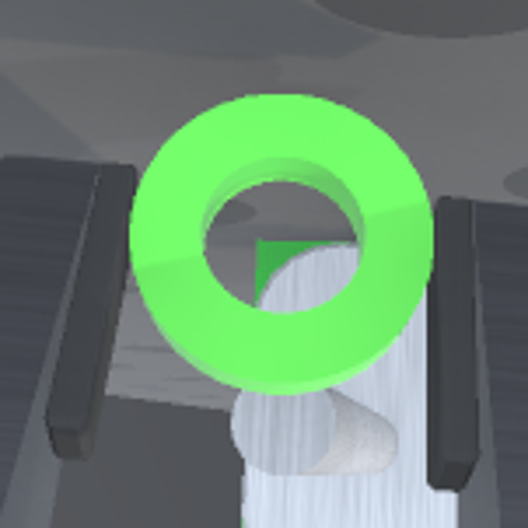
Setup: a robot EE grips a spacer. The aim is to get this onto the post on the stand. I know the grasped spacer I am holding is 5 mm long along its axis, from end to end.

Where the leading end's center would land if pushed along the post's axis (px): (287, 260)
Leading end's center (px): (281, 253)
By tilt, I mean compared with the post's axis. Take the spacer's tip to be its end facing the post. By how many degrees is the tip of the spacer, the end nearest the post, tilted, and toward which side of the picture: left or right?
12° to the left
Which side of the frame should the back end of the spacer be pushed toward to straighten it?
Left
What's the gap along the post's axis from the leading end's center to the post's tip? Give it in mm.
Hard to tell when looking along the axis: roughly 0 to 6 mm. A side view would settle it.
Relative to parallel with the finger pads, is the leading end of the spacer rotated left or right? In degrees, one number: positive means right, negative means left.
0
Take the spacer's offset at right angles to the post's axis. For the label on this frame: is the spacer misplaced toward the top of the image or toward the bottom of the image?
Top
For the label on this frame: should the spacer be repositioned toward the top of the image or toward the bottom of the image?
Bottom
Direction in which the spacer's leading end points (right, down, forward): [-0.08, 0.25, 0.96]
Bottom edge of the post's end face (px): (283, 476)
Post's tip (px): (283, 422)
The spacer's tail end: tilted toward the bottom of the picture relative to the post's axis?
No
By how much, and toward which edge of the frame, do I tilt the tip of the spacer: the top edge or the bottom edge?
6° toward the top edge
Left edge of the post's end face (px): (231, 422)
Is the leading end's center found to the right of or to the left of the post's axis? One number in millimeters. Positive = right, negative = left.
+0.2
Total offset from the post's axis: 12.2 mm
